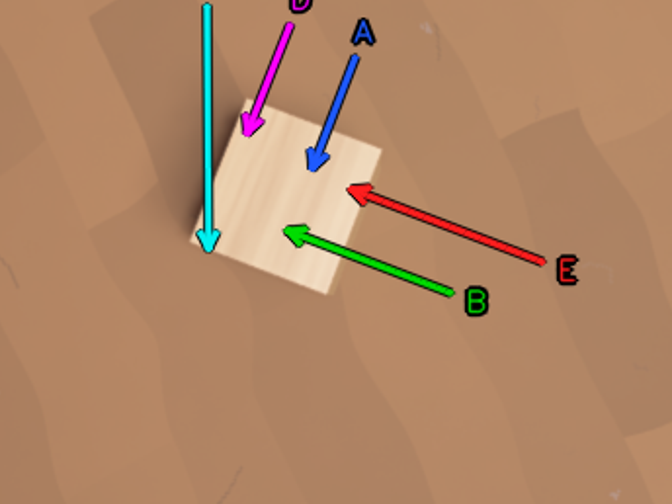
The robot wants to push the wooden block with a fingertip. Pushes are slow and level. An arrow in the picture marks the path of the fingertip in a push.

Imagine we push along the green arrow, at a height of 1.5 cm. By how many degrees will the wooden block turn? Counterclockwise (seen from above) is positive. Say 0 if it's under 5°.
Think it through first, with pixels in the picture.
The push goes from [450, 292] to [287, 230].
In the picture, it goes mostly left.
The center of mass is at [293, 203].
The push's line passes below the center of mass.
Pushing left, below the center of mass, turns it clockwise.
Answer: -36
